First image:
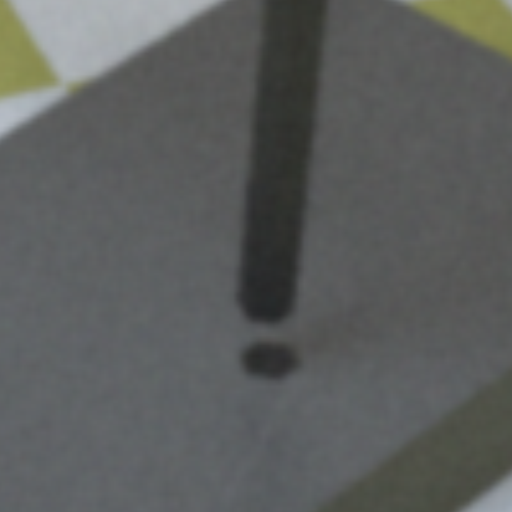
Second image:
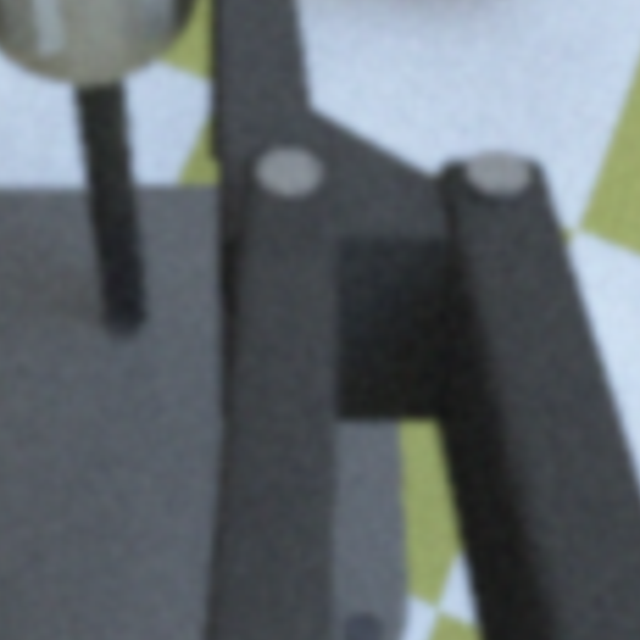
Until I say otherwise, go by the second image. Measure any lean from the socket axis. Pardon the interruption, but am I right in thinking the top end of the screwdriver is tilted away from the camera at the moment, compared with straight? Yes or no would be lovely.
Yes
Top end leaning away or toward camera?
away
